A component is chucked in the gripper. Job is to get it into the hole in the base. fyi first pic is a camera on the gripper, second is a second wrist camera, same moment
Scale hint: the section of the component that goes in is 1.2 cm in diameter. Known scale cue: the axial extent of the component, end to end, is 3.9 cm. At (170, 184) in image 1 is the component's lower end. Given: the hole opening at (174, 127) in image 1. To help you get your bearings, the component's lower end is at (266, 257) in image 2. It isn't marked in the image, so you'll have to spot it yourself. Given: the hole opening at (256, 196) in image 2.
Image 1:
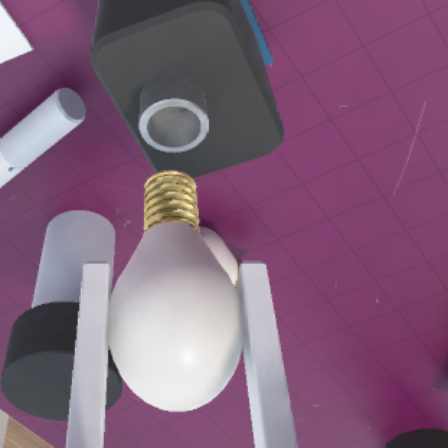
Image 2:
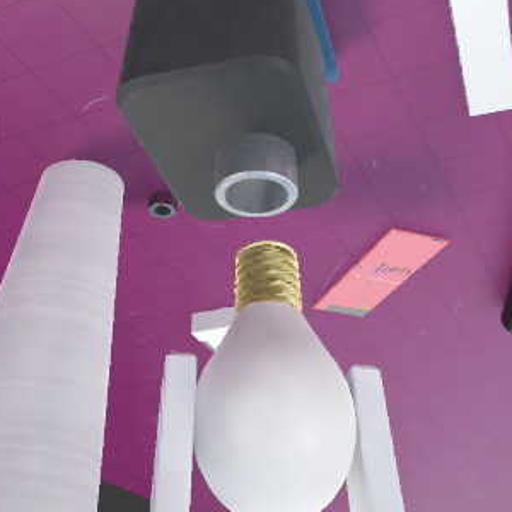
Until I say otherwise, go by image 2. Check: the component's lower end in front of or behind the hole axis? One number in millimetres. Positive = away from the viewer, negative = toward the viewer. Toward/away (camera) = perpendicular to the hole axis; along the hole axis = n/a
-2.9

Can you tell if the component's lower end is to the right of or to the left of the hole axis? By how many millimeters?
right, 1.9 mm

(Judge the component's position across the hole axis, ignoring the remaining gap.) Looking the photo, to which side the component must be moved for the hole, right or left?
Left

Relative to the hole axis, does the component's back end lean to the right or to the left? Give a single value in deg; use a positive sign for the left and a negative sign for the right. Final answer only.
-1.0

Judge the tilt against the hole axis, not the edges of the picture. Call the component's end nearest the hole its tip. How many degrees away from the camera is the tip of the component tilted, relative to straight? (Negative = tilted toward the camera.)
7.6°

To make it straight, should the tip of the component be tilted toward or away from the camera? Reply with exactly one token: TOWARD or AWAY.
TOWARD

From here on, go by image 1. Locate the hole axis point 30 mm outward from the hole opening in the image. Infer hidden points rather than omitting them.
(180, 240)

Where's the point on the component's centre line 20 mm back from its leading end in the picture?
(173, 280)

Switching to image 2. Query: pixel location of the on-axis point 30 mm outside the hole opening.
(257, 355)

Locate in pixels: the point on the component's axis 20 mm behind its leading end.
(271, 370)

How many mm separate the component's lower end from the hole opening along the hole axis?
14.3 mm

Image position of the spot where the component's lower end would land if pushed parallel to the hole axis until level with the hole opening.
(265, 188)

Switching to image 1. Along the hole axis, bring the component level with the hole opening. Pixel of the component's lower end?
(168, 136)
